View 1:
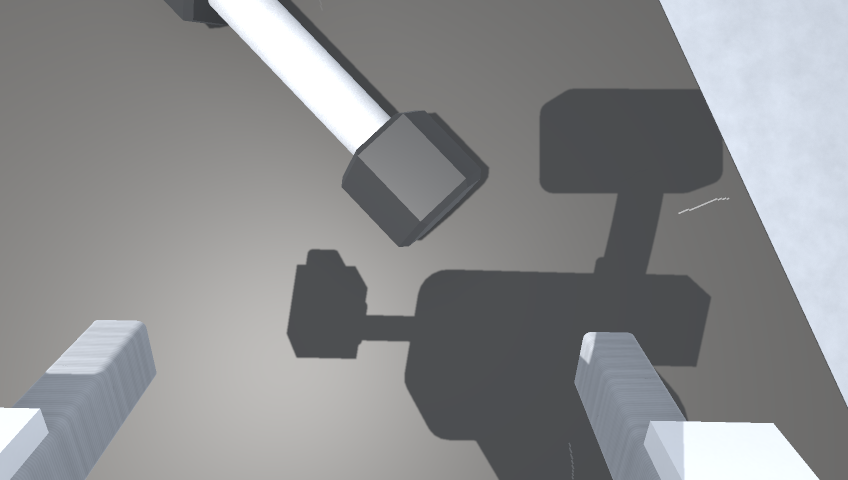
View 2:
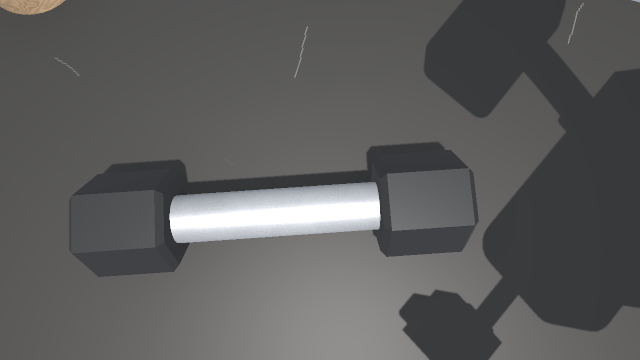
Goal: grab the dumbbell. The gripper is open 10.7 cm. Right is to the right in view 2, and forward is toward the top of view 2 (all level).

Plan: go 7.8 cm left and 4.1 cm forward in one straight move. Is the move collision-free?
Yes.
